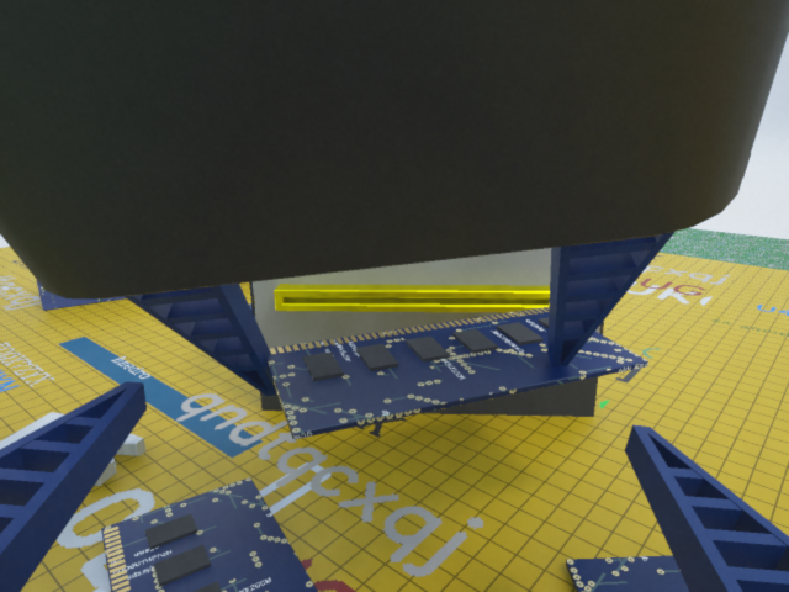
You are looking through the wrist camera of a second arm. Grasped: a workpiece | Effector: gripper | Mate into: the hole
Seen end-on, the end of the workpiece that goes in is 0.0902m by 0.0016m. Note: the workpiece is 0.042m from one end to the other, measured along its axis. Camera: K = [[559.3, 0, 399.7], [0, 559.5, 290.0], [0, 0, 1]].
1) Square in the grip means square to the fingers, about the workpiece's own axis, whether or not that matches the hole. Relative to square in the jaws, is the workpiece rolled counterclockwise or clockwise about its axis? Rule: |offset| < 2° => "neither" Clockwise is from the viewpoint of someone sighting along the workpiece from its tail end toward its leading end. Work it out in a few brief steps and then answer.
Across its leading end, its midline runs from x=271, y=350 to x=544, y=309
Square in the fingers, that would run from x=275, y=372 to x=545, y=290
So it's rolled about 9° clockwise
=> clockwise

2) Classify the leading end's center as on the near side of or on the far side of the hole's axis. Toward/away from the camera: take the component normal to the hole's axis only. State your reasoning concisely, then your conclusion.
Leading end at x=420, y=328, hole at x=414, y=301
Gap along the axis ≈ 27.6 mm
Pushed straight in, it lands at x=422, y=297
Its miss has a component of 4.7 px to the near side
Scale that way ≈ 2.79 px/mm
Offset = 4.7 / 2.79 = 1.7 mm
=> near side

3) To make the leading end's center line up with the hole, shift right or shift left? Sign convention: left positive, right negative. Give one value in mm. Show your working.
Leading end at x=420, y=328, hole at x=414, y=301
Gap along the axis ≈ 27.6 mm
Pushed straight in, it lands at x=422, y=297
Its miss has a component of 7.9 px right
Scale that way ≈ 2.95 px/mm
Offset = 7.9 / 2.95 = 2.7 mm
=> 2.7

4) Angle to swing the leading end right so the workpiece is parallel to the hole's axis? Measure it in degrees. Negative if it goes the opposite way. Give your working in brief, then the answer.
Leading end at x=420, y=328
30 mm back along its center line: x=468, y=373
If it were straight, that would be at x=417, y=374
The difference has a component of 50.6 px right
At about 4.13 px/mm, that's 50.6 / 4.13 = 12.3 mm
Its tail end leans asin(12.3 / 30) = 24° that way, so its leading end points left
=> 24

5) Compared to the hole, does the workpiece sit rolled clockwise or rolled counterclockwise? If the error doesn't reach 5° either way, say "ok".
ok
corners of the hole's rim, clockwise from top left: x=287, y=297, x=544, y=299, x=543, y=305, x=287, y=303
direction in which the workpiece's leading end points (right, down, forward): [-0.36, -0.31, 0.88]
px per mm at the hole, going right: 2.9
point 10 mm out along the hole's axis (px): x=413, y=311
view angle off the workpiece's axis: 32°
